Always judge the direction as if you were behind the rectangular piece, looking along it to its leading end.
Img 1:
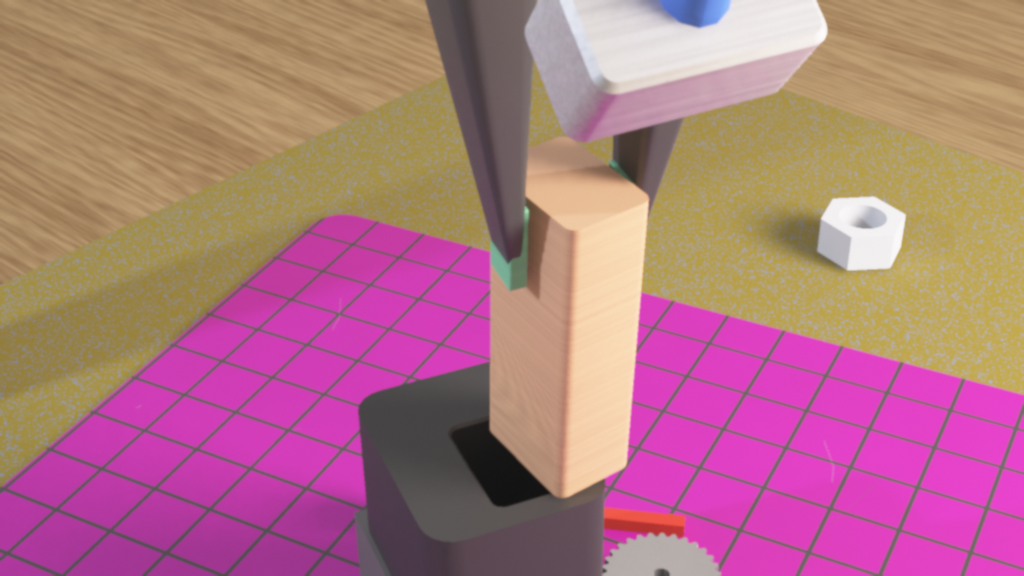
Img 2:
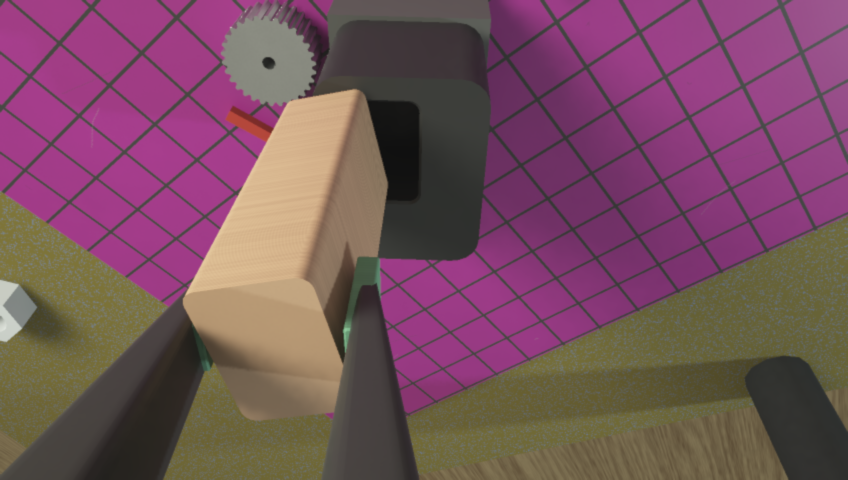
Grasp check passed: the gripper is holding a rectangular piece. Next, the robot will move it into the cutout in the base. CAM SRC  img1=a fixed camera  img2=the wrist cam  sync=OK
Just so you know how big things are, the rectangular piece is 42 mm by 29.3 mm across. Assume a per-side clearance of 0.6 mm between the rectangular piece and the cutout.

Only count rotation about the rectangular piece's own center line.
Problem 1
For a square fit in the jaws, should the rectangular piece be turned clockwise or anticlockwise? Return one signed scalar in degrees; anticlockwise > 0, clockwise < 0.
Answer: -12
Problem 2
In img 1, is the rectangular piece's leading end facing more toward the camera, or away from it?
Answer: Away
